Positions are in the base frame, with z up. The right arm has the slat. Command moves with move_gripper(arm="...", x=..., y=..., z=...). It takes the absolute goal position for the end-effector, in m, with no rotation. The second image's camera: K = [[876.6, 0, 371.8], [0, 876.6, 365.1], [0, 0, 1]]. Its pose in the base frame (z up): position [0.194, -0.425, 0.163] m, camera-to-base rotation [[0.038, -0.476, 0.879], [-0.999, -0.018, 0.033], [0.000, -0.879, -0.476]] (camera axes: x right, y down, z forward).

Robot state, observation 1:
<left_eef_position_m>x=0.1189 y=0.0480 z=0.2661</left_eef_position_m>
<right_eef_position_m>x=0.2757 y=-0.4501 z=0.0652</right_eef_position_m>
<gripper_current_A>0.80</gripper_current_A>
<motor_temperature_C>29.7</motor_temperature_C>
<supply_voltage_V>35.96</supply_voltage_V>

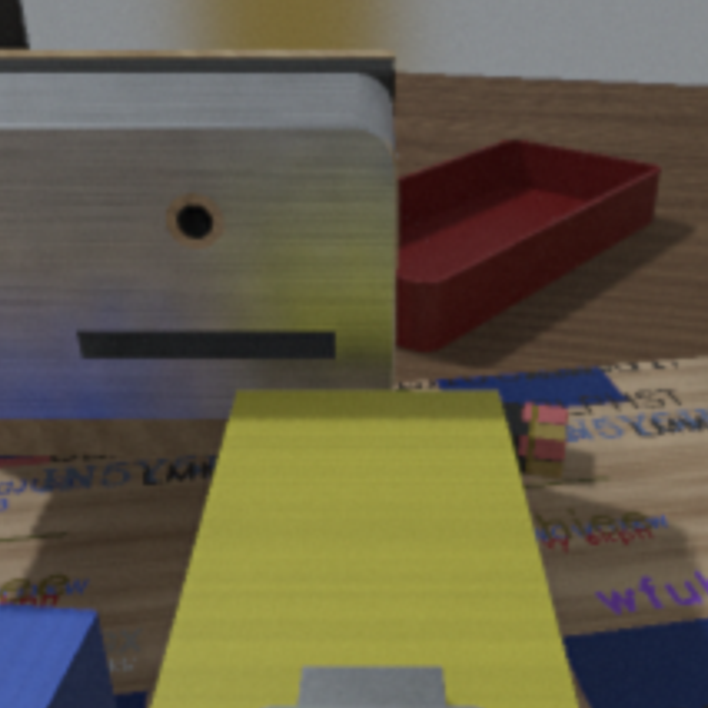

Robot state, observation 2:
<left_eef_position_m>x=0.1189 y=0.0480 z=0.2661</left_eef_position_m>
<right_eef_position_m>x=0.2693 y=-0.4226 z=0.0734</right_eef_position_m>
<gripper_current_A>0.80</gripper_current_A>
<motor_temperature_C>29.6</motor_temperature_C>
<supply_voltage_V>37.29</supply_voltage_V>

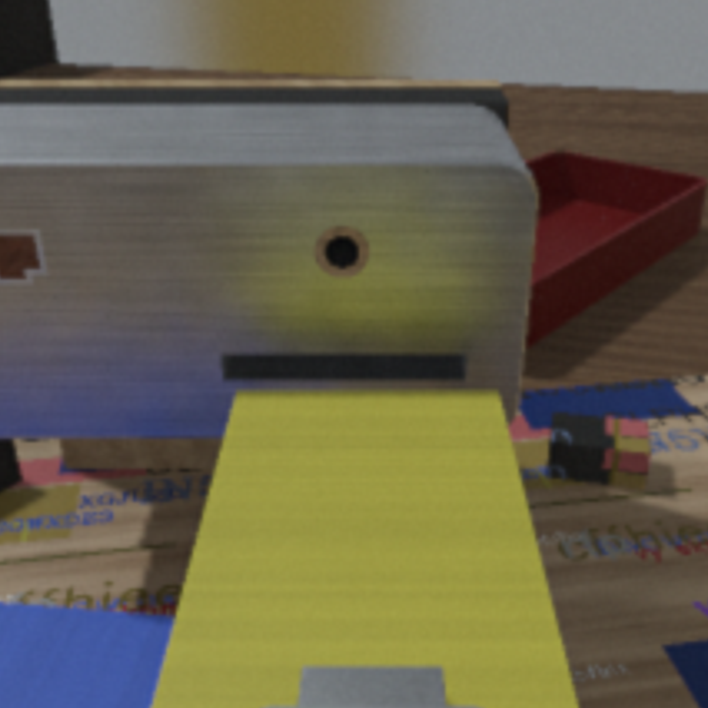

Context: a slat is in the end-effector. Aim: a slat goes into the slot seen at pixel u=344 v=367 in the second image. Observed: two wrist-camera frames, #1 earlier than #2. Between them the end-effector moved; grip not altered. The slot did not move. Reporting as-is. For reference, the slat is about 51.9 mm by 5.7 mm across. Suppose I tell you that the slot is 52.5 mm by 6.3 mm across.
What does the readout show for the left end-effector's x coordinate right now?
0.1189
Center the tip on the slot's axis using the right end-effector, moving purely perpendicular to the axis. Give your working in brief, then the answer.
Now at x=0.2693 y=-0.4226 z=0.0734
Move by x=-0.0002 y=0.0051 z=0.0002
x: 0.2693 - 0.0002 = 0.2691
y: -0.4226 + 0.0051 = -0.4175
z: 0.0734 + 0.0002 = 0.0736
Answer: move_gripper(arm="right", x=0.2691, y=-0.4175, z=0.0736)
